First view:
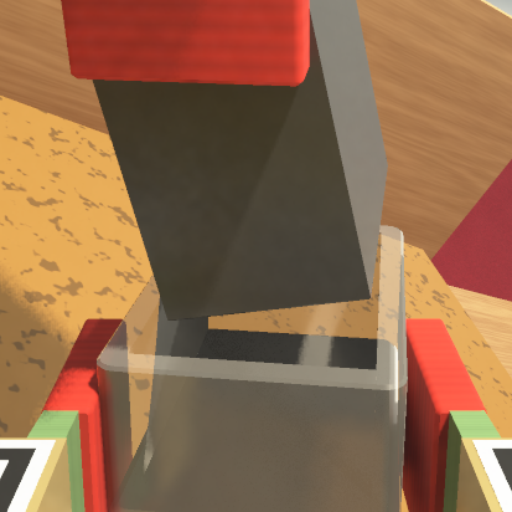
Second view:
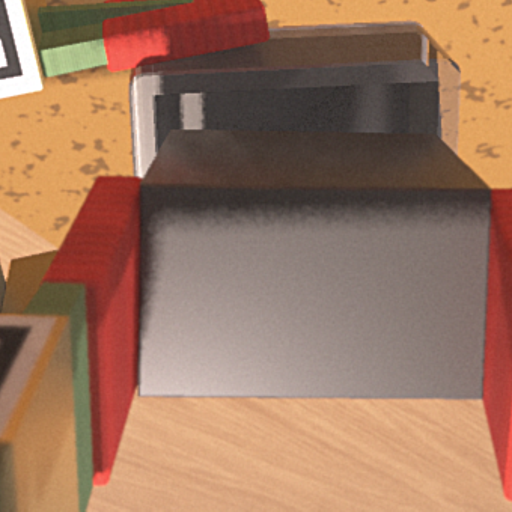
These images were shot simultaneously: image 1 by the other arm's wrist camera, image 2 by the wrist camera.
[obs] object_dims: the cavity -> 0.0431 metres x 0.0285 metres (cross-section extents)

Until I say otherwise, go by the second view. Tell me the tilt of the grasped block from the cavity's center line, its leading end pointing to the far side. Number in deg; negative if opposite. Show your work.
Leading end at [302, 211]
30 mm back along its center line: [311, 271]
If it were straight, that would be at [334, 320]
The difference has a component of 50.2 px to the near side
At about 7.38 px/mm, that's 50.2 / 7.38 = 6.8 mm
Its back end leans asin(6.8 / 30) = 13° that way, so its leading end points to the far side
So: 13
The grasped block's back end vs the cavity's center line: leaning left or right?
Left
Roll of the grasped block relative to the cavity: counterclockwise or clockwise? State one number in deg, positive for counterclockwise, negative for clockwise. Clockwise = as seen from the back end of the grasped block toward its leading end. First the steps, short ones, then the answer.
Across its leading end, its midline runs from [170, 210] to [432, 213]
Matched to the cavity, that would run from [170, 216] to [432, 207]
So it's rolled about 3° clockwise
So: -3
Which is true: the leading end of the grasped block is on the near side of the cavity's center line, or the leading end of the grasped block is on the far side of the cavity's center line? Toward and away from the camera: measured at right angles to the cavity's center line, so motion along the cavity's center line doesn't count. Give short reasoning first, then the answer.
The second view: leading end at [302, 211], cavity at [299, 176]
The first view: leading end at [292, 235], cavity at [274, 283]
Let g be the gap along the axis, d the offset away from the second view's camera, and s the offset to the right in the second view
s ≈ -1.2 mm
In the second view it looks 5.1 mm out along the axis: 0.42 g + 0.91 d + 0.01 s = 5.1
In the first view it looks 6.3 mm out along the axis: 0.91 g + 0.06 d + 0.41 s = 6.3
Solving: g = 7.3 mm, d = 2.2 mm
So: Far side
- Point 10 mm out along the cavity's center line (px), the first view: [274, 214]
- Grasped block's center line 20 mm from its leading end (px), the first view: [257, 93]
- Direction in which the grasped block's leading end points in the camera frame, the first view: [0.23, 0.91, 0.36]
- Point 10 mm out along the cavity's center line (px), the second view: [308, 204]
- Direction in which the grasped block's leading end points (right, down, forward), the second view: [-0.03, -0.09, 1.00]
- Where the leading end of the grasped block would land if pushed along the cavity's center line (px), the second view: [295, 191]
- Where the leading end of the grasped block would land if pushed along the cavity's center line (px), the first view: [291, 285]
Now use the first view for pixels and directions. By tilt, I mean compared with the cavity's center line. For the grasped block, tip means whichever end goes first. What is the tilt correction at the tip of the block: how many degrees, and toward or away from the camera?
4° toward the camera
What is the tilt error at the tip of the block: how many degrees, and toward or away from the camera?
4° away from the camera
